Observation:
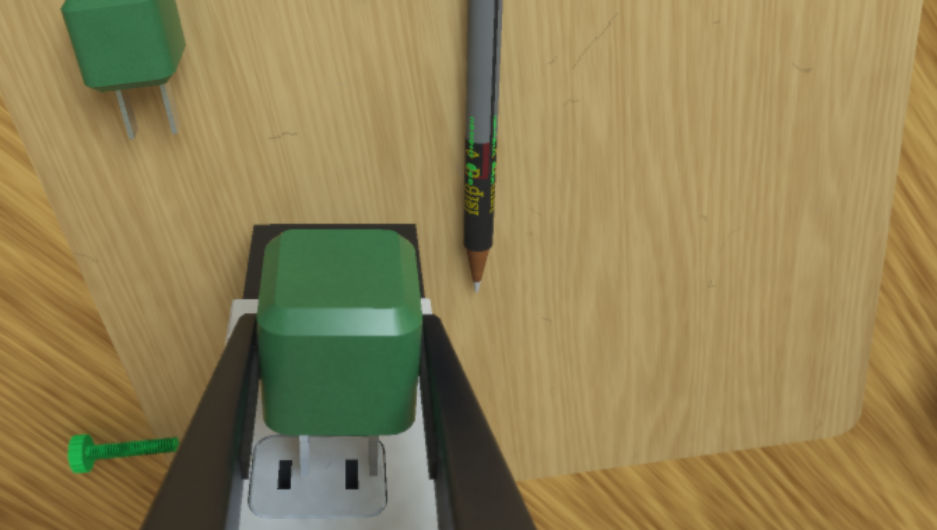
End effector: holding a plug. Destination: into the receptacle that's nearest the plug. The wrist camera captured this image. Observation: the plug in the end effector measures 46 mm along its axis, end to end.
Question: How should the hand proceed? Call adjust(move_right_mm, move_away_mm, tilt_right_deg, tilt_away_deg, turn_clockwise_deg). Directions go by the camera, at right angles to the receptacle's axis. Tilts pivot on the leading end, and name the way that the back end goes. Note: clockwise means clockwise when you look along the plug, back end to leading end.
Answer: adjust(-4.0, 0.1, -1, 0, 0)
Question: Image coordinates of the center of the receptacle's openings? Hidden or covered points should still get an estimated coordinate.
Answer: (318, 474)
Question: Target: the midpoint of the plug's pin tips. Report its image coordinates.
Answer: (339, 464)
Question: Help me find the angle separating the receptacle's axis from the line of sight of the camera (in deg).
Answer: 41.9 deg
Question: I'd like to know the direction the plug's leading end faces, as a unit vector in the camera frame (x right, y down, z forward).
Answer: [-0.01, 0.83, 0.55]
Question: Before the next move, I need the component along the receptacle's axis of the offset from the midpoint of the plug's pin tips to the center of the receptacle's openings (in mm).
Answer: 2.7 mm
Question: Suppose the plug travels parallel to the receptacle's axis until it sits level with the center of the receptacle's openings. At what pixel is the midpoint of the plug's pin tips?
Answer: (339, 474)
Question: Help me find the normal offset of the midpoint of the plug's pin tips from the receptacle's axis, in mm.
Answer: 4.0 mm
